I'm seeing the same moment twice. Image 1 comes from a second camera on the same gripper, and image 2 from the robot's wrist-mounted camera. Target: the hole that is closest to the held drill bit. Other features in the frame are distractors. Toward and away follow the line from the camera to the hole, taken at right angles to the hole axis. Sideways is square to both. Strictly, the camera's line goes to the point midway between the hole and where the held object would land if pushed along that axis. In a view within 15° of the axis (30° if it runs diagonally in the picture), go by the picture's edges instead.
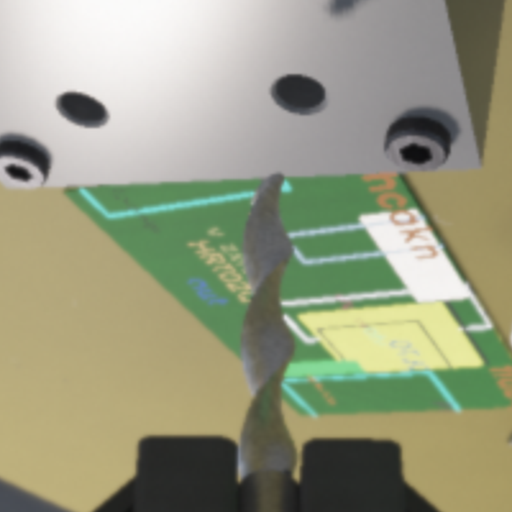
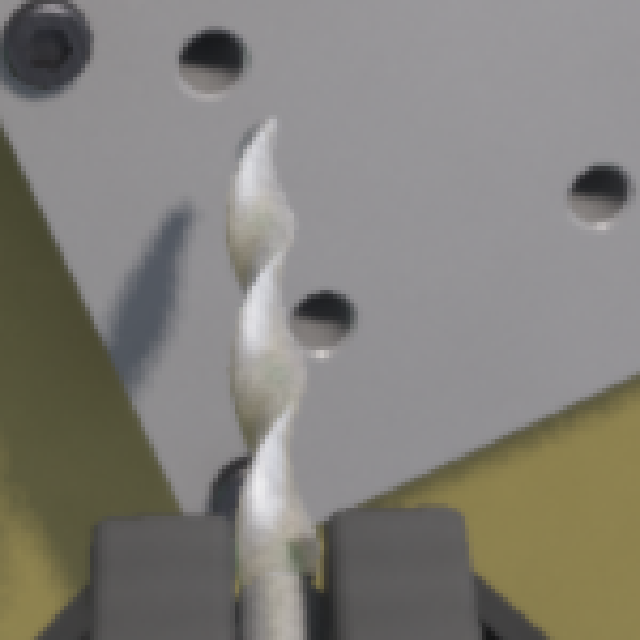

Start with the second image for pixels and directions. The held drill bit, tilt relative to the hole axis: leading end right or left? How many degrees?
right, 15°
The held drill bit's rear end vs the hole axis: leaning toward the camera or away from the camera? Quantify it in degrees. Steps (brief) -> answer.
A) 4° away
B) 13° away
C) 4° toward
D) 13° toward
Leading end at (257, 140)
30 mm back along its center line: (276, 530)
If it were straight, that would be at (369, 389)
The difference has a component of 107.8 px away from the camera
At about 15.89 px/mm, that's 107.8 / 15.89 = 6.8 mm
Its rear end leans asin(6.8 / 30) = 13° that way, so its leading end points toward the camera
=> B
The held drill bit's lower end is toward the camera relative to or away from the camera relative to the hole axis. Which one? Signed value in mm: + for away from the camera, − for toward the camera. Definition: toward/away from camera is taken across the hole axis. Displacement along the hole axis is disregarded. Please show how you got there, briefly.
The second image: leading end at (257, 140), hole at (212, 64)
The first image: leading end at (268, 190), hole at (299, 95)
Let g be the gap along the axis, d the offset away from the second image's camera, and s the offset to the right in the second image
s ≈ 0.7 mm
In the second image it looks 5.9 mm out along the axis: 0.43 g + 0.9 d - 0.01 s = 5.9
In the first image it looks 8.7 mm out along the axis: 0.79 g - 0.55 d + 0.26 s = 8.7
Solving: g = 11.5 mm, d = 1.1 mm
=> +1.1
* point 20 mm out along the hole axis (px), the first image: (262, 275)
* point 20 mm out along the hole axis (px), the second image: (267, 189)
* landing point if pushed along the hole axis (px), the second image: (226, 72)
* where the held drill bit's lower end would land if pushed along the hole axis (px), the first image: (289, 88)
